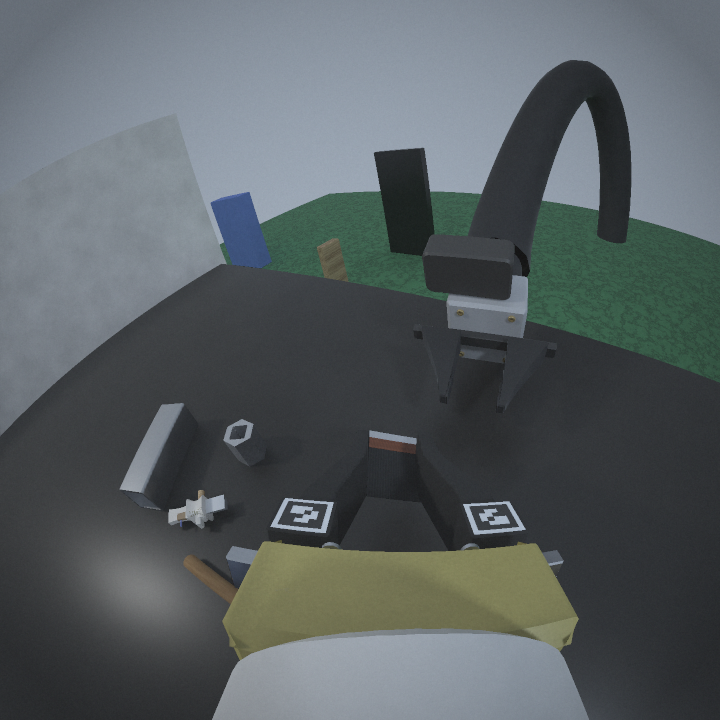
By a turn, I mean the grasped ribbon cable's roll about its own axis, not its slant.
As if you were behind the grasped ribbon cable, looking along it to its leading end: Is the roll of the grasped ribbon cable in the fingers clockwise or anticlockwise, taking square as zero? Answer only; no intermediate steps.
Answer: Clockwise
